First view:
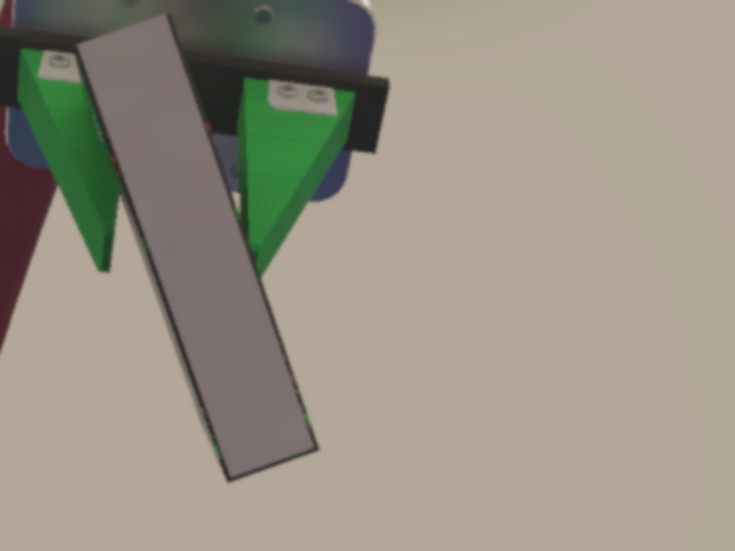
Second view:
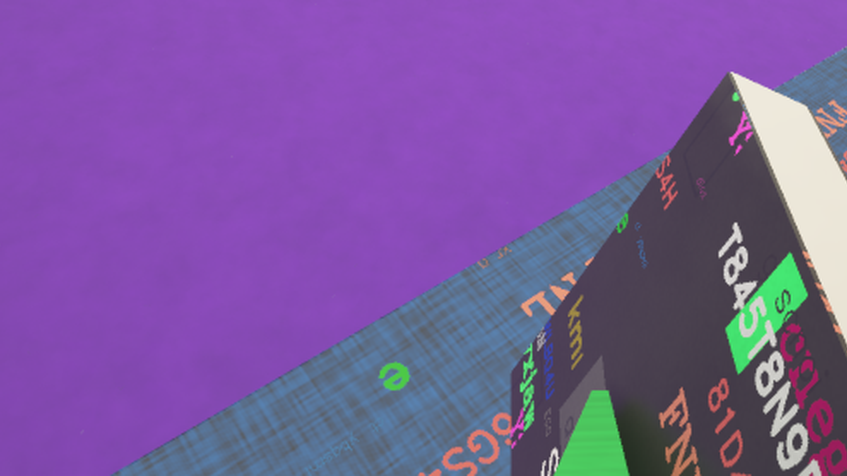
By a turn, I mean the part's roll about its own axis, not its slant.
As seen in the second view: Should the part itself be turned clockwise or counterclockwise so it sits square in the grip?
Counterclockwise
